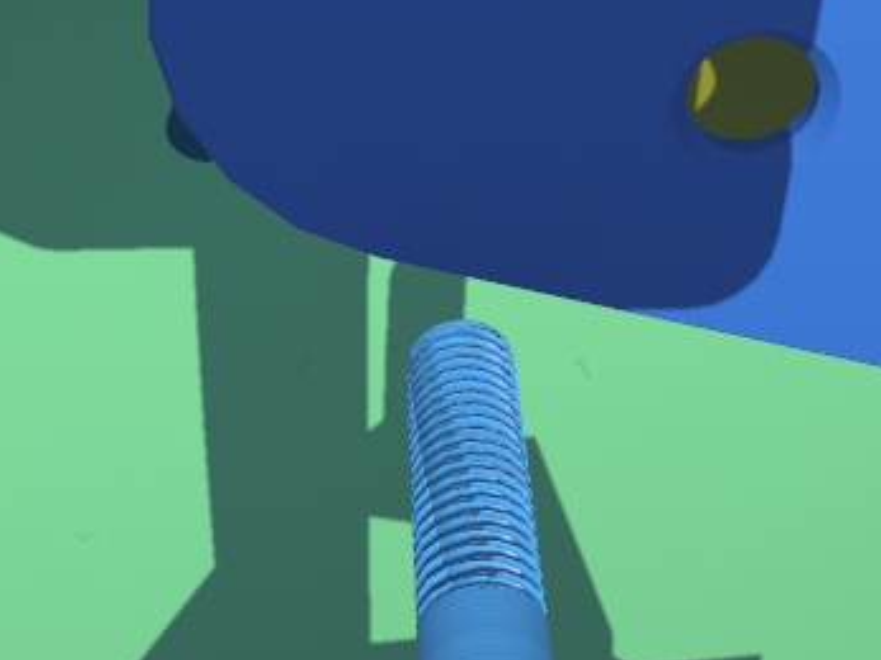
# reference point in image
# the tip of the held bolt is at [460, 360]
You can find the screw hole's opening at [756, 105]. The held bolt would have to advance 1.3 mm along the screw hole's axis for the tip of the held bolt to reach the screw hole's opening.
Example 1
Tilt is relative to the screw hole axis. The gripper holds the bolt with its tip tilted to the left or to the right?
The tip is tilted to the left.

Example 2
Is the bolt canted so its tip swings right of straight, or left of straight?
Left

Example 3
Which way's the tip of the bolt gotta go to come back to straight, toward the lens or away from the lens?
Toward

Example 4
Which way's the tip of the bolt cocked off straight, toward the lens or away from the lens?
Away

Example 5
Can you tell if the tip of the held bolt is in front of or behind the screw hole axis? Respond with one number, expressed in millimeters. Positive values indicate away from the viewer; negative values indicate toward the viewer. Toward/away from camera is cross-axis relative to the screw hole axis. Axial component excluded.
17.5
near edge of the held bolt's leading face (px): [451, 318]
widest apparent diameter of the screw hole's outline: 136 px
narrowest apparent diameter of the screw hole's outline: 113 px
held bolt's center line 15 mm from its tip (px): [471, 500]
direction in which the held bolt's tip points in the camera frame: [-0.11, -0.54, 0.84]
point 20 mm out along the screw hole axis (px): [815, 289]
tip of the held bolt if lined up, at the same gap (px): [759, 115]
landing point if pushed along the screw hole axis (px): [460, 348]
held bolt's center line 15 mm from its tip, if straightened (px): [462, 510]
